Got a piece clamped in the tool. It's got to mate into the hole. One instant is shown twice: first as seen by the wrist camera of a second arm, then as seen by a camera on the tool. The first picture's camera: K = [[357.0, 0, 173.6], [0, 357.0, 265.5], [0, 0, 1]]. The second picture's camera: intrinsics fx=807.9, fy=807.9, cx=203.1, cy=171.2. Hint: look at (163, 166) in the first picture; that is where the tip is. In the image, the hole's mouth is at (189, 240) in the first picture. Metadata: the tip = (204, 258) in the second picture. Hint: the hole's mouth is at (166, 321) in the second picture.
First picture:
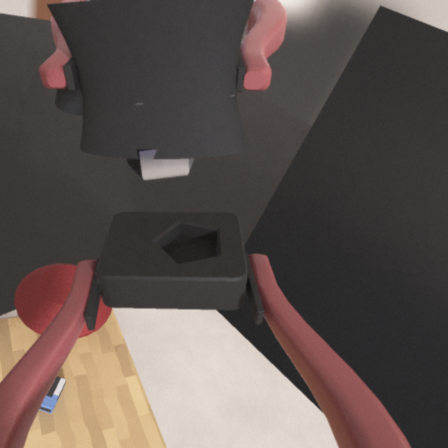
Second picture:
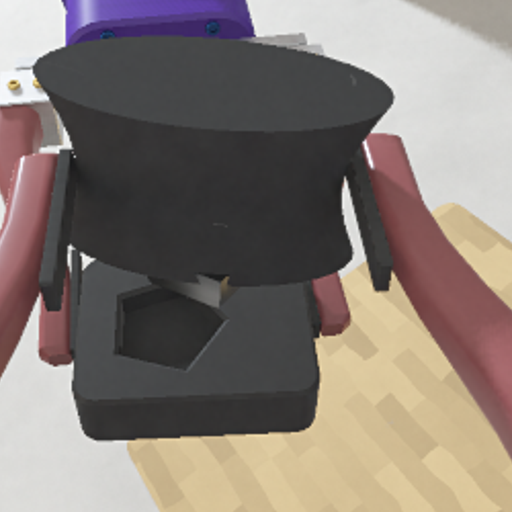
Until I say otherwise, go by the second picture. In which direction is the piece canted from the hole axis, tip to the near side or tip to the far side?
Far side
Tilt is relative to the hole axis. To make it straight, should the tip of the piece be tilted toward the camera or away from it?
The tip should be tilted 4° toward the camera.
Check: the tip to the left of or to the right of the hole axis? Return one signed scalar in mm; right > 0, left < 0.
+9
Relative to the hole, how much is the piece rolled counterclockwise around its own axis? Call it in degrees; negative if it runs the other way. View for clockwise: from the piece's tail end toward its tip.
-8
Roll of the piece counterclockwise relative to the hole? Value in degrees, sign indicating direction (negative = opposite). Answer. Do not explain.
-8
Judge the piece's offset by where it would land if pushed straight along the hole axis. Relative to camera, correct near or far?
Far
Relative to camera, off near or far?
Near
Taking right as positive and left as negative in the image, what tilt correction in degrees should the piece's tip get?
3°
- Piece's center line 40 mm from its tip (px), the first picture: (150, 28)
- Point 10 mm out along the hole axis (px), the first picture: (189, 219)
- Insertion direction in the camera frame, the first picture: [0.03, 0.74, 0.67]
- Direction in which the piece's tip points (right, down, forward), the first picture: [0.07, 0.79, 0.61]
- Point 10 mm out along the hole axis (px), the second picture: (164, 294)
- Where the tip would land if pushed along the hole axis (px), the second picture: (208, 340)
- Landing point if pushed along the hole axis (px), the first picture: (166, 231)
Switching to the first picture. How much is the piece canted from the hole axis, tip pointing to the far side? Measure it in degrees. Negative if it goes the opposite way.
-4
